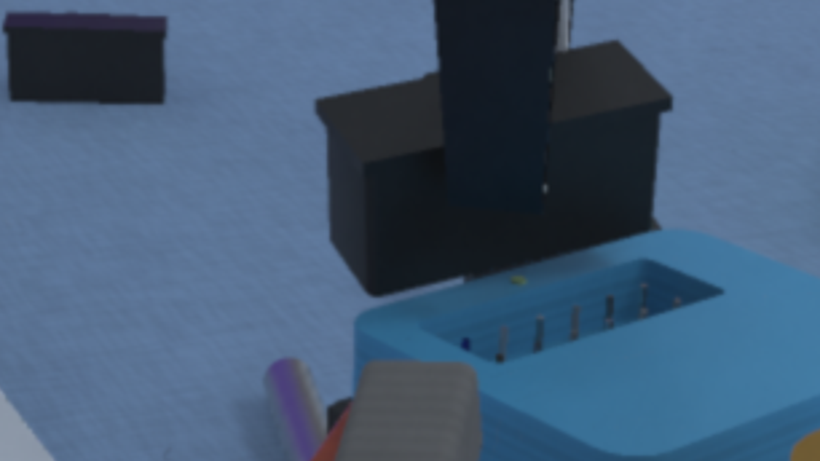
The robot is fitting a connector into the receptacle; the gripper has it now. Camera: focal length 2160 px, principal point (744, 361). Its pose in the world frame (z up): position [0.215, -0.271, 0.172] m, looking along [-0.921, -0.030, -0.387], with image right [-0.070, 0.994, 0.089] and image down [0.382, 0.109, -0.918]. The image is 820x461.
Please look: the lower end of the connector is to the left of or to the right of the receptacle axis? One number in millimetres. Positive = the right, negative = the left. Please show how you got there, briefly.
Leading end at (493, 234), receptacle at (575, 307)
Gap along the axis ≈ 4.0 mm
Pushed straight in, it lands at (491, 264)
Its miss has a component of 86.1 px to the left
Scale that way ≈ 8.05 px/mm
Offset = 86.1 / 8.05 = 10.7 mm
Answer: -10.7
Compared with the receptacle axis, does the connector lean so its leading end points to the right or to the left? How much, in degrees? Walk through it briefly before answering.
Leading end at (493, 234)
10 mm back along its center line: (495, 168)
If it were straight, that would be at (496, 159)
The difference has a component of 0.9 px to the left
At about 8.1 px/mm, that's 0.9 / 8.1 = 0.1 mm
Its top leans asin(0.1 / 10) = 1° that way, so its leading end points to the right
Answer: right, 1°
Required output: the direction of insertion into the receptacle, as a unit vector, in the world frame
[0.00, 0.00, -1.00]
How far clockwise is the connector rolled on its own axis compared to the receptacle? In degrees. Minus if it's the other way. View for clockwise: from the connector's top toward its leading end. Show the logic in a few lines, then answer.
Across its leading end, its midline runs from (347, 268) to (630, 202)
Matched to the receptacle, that would run from (371, 292) to (605, 181)
So it's rolled about 17° clockwise
Answer: 17
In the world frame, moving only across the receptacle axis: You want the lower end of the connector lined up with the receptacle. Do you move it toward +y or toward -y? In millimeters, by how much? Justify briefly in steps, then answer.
Move to the right ≈ 10.7 mm, along [-0.14, 0.99, 0.00]
Move further from the camera ≈ -13.1 mm, along [-0.99, -0.14, 0.00]
y: 10.7 × 0.99 + -13.1 × -0.14 = 12.4 mm
Answer: +y, 12.4 mm
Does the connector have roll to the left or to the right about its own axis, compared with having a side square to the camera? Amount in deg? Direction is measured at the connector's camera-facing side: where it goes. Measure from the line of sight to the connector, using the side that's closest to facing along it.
right, 25°
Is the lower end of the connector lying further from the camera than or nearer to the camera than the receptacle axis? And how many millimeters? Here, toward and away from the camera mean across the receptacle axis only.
further, 13.1 mm
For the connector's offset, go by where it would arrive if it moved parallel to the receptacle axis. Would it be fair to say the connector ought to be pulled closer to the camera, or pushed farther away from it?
pulled
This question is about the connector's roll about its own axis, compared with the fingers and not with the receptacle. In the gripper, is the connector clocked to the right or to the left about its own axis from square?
right
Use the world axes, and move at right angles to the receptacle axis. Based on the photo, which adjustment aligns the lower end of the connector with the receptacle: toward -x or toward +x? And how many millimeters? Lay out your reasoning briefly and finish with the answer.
Move to the right ≈ 10.7 mm, along [-0.14, 0.99, 0.00]
Move further from the camera ≈ -13.1 mm, along [-0.99, -0.14, 0.00]
x: 10.7 × -0.14 + -13.1 × -0.99 = 11.5 mm
Answer: +x, 11.5 mm
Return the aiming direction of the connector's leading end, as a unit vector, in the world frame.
[-0.26, -0.02, -0.97]
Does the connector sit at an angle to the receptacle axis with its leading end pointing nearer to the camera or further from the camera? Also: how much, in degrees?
further, 15°
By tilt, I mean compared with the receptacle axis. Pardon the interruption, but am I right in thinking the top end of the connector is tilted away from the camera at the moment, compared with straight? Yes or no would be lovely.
No
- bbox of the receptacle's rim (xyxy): [409, 257, 730, 365]
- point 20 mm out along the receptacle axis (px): (585, 151)
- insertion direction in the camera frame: [-0.09, 0.92, 0.39]
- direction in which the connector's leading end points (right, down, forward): [-0.09, 0.79, 0.61]
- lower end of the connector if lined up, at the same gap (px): (577, 276)
